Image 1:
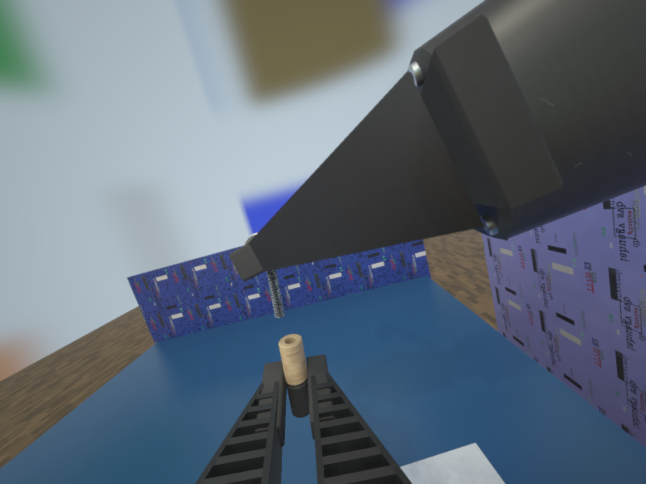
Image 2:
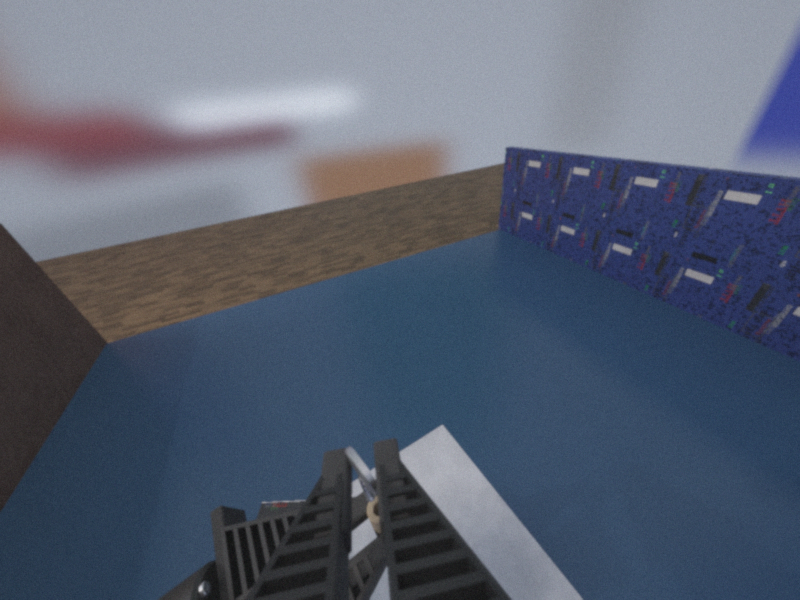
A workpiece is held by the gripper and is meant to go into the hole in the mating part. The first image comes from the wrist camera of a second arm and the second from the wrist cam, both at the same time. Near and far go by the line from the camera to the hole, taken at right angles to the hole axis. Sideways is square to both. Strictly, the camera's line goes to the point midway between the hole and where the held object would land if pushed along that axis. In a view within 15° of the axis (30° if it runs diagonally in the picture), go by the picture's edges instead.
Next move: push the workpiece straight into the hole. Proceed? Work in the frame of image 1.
Not yet. Move the workpiece 2 mm right and 1 mm away from the camera. Then push it straight in.
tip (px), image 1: (279, 316)
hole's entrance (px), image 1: (290, 340)
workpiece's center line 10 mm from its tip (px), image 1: (275, 293)
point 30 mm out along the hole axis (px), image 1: (277, 272)
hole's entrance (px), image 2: (378, 509)
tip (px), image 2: (370, 496)
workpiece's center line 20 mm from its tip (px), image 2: (364, 479)
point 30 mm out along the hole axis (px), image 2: (370, 485)
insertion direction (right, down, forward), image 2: [0.05, 0.75, 0.66]
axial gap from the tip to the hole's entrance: 12 mm
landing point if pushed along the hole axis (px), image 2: (373, 505)
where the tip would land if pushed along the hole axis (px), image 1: (284, 342)

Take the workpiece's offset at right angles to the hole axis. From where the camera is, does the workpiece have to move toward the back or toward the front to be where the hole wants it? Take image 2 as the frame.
front
